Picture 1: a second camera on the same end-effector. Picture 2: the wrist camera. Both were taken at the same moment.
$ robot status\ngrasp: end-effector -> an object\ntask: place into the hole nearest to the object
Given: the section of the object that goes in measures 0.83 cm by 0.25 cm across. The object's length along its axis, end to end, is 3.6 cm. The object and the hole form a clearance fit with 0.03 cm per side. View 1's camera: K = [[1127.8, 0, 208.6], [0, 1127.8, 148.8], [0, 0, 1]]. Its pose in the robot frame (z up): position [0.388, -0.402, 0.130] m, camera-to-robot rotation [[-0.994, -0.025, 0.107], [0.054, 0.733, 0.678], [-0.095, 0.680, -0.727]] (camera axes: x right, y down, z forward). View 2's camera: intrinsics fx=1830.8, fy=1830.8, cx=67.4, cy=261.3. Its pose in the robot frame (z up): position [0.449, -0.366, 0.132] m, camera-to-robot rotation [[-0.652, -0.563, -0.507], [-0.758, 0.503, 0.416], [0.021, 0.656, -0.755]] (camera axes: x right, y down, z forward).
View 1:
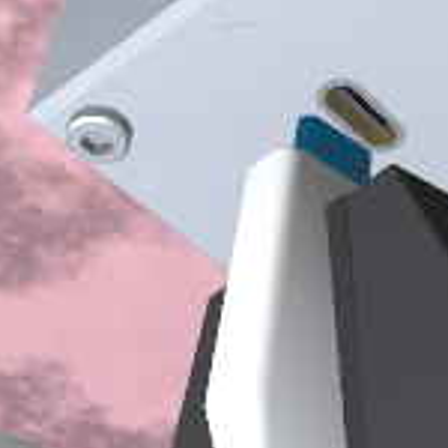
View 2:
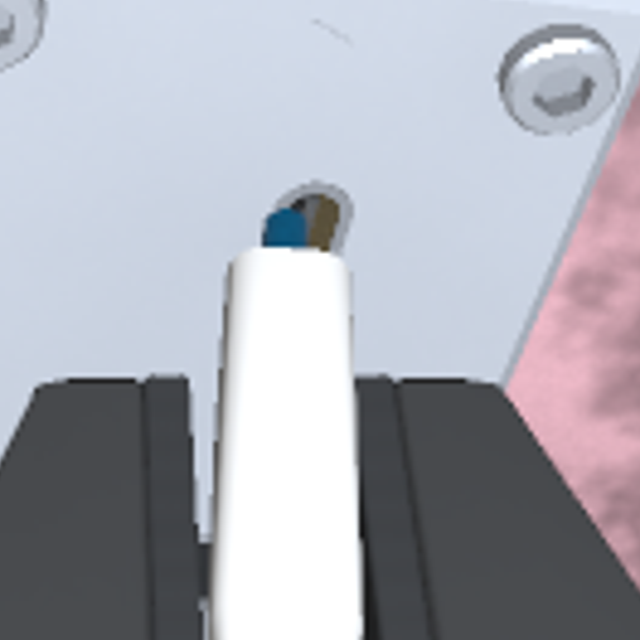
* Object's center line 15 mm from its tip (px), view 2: (279, 453)
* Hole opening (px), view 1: (361, 116)
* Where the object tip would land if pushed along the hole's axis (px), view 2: (276, 229)
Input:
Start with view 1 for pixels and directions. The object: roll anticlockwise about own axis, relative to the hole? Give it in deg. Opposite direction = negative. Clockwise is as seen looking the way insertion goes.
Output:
9
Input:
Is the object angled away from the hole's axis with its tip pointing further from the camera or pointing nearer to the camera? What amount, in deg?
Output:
5° nearer
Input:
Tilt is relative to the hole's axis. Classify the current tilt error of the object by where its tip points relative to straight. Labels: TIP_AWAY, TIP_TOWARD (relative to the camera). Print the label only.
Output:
TIP_TOWARD
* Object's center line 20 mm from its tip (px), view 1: (313, 319)
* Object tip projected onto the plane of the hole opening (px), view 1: (335, 116)
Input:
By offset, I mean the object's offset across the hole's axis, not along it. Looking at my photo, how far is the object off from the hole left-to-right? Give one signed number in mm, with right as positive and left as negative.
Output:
-2.4 mm
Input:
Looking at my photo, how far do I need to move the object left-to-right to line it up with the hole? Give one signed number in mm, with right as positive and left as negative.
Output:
+2.4 mm
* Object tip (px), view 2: (281, 261)
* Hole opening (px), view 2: (301, 251)
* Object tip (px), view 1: (335, 137)
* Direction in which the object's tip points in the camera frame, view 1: [0.16, -0.74, 0.65]
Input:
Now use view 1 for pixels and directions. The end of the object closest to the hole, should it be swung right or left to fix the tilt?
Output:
It should be swung left.
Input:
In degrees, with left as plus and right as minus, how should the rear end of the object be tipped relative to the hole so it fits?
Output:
-4°
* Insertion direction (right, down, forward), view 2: [-0.02, -0.66, 0.75]
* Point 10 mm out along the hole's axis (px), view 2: (322, 369)
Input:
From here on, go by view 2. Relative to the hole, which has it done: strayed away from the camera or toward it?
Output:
toward
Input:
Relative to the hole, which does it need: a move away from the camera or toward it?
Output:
away
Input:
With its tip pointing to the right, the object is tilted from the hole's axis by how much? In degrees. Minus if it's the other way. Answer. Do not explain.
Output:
7
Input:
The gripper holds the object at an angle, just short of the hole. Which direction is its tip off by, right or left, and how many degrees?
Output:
Right, 7 degrees
